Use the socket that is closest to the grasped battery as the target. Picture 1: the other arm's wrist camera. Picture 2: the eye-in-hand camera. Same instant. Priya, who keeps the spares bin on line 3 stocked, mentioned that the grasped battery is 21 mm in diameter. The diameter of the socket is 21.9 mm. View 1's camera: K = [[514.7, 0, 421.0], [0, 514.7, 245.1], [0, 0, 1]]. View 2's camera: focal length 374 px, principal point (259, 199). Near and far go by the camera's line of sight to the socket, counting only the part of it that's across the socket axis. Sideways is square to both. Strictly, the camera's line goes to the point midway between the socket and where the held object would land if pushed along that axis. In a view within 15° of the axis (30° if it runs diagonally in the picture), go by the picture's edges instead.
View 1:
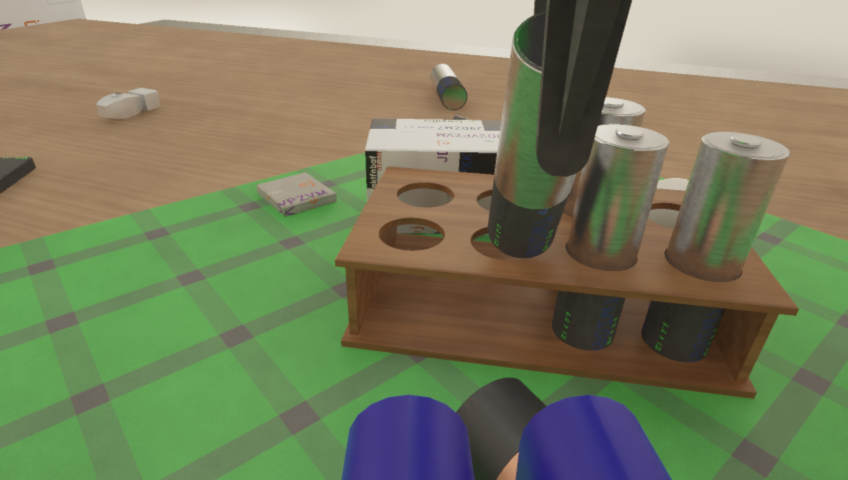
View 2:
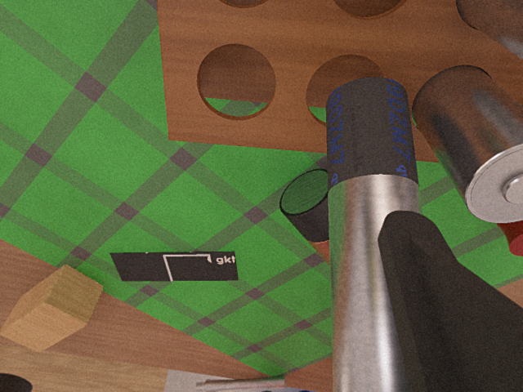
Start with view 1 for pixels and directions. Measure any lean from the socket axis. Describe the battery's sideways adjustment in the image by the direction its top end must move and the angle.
Left, 2°
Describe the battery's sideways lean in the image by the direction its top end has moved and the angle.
Right, 2°
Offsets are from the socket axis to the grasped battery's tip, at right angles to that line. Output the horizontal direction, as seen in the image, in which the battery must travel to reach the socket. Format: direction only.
left
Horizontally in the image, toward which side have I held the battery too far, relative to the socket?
The right.
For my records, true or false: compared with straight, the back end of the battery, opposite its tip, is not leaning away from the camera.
True
